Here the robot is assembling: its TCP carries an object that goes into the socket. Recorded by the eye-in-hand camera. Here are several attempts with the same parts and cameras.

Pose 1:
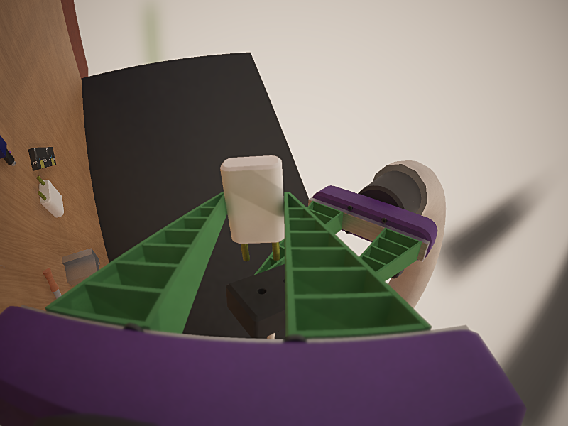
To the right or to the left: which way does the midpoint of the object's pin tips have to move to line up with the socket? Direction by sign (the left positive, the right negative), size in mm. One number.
-9.1
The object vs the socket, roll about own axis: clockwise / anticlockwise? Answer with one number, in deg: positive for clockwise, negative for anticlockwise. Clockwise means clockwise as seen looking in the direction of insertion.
36
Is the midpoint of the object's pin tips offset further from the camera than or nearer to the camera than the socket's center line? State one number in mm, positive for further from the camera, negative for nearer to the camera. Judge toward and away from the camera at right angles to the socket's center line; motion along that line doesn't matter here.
13.3
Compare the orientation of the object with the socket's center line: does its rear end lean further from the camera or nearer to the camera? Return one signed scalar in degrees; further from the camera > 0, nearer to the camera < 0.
-6
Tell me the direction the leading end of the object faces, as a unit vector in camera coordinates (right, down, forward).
[0.05, 0.84, 0.53]

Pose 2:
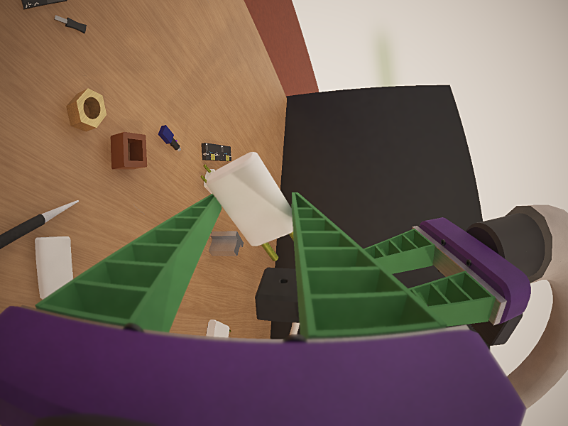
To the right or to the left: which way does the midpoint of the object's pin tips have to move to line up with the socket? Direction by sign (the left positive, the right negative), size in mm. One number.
-5.6
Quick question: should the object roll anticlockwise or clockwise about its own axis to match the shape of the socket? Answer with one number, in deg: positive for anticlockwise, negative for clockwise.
0
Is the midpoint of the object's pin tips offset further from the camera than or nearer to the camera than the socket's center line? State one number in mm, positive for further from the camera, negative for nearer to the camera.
0.8
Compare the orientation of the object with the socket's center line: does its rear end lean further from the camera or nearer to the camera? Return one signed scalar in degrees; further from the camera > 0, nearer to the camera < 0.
-10
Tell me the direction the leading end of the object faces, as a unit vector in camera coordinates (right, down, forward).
[0.48, 0.75, 0.45]

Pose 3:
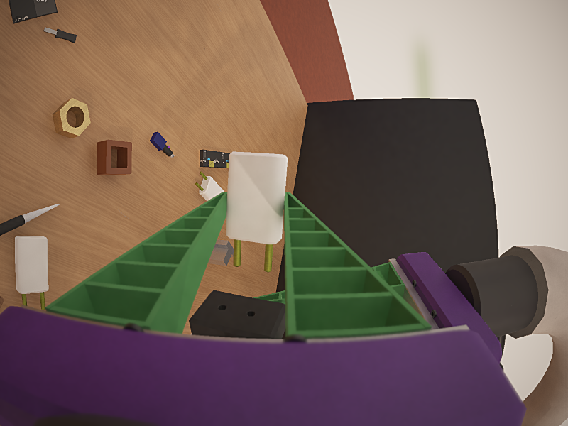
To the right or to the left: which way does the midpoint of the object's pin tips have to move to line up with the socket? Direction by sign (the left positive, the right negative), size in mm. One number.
10.8
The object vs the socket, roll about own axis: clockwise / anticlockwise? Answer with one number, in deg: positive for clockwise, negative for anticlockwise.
-1
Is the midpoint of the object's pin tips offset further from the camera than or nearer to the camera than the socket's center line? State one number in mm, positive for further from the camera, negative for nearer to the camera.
3.4
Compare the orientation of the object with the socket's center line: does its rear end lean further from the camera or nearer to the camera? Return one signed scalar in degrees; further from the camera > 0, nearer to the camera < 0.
10
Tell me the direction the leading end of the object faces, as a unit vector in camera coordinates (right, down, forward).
[-0.07, 0.98, 0.17]

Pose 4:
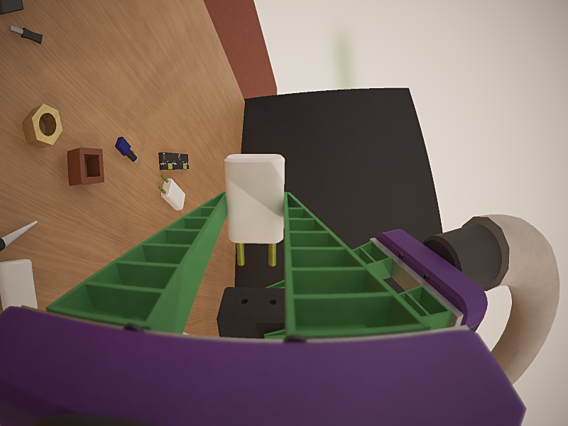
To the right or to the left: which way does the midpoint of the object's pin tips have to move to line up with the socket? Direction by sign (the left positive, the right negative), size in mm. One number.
0.0
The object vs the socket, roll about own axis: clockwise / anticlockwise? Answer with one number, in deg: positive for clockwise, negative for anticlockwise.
0
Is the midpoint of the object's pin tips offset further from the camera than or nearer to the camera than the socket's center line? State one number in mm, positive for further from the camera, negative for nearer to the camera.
0.0
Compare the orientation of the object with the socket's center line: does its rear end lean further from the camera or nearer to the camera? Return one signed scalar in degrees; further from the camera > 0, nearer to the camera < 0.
0
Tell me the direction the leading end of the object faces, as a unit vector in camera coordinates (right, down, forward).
[-0.02, 0.93, 0.37]

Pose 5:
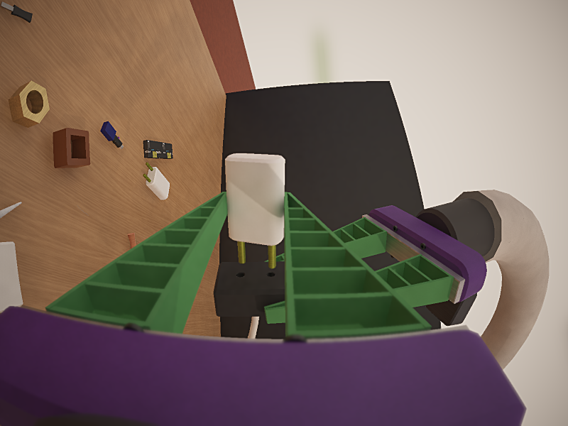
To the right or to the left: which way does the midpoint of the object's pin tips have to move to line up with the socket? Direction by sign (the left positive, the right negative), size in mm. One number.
1.0
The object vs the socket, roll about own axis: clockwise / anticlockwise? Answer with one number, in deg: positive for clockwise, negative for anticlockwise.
19
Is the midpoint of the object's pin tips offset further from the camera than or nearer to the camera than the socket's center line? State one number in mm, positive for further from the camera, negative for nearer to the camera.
-2.7
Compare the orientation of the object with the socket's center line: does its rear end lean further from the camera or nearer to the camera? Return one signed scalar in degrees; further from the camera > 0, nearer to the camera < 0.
0
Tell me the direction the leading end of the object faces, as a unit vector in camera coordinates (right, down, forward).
[-0.02, 0.93, 0.37]

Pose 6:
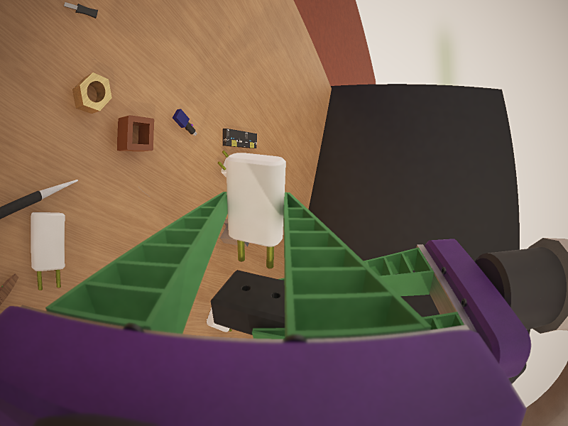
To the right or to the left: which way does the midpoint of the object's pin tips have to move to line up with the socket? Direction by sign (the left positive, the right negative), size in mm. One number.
-2.7
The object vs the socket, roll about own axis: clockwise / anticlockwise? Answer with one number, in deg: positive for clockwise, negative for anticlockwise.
1
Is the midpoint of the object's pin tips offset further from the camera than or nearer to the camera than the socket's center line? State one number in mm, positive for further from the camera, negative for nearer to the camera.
13.7
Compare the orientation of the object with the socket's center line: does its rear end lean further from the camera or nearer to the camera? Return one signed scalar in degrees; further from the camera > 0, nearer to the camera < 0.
0
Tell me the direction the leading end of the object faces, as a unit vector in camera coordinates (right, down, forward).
[-0.04, 0.91, 0.40]

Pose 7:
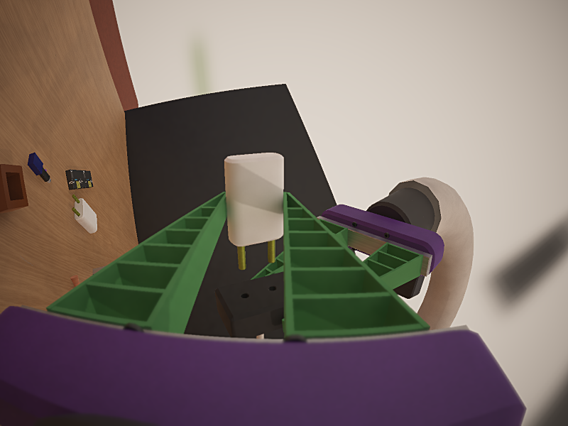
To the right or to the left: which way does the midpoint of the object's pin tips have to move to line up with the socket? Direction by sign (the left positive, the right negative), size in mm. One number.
-0.3
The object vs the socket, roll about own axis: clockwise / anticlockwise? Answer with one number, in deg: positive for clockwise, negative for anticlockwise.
0
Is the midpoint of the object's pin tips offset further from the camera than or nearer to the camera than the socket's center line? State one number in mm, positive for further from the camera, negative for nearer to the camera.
-0.1
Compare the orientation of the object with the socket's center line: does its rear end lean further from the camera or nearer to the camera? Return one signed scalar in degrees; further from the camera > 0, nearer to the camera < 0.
0
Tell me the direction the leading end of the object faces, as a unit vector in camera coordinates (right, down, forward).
[-0.01, 0.94, 0.35]

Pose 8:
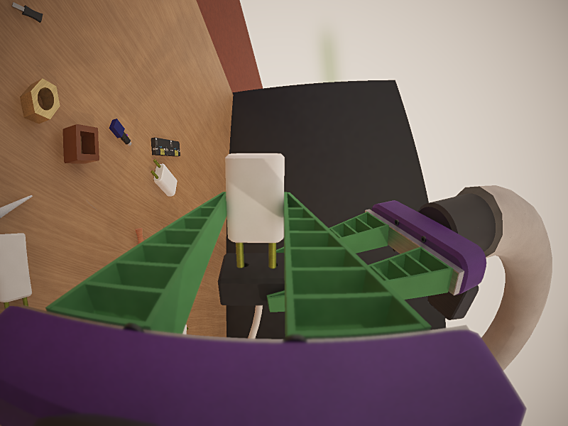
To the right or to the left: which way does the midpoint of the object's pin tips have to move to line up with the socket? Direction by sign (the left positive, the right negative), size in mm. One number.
-1.7
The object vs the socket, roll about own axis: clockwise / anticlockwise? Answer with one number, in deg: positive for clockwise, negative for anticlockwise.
3
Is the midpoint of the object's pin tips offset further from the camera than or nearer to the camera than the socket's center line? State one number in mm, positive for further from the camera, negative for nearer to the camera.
-14.6
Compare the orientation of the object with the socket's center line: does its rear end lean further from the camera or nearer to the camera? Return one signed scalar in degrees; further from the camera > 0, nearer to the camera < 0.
6
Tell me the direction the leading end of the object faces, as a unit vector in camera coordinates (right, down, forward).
[-0.01, 0.96, 0.27]
